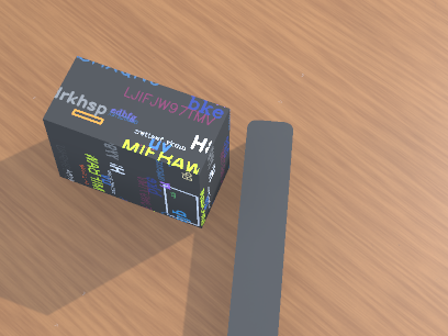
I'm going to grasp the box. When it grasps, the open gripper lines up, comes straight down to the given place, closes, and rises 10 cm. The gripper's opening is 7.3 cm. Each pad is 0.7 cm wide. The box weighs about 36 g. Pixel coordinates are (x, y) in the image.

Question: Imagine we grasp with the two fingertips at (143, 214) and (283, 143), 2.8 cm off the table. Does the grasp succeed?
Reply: No.
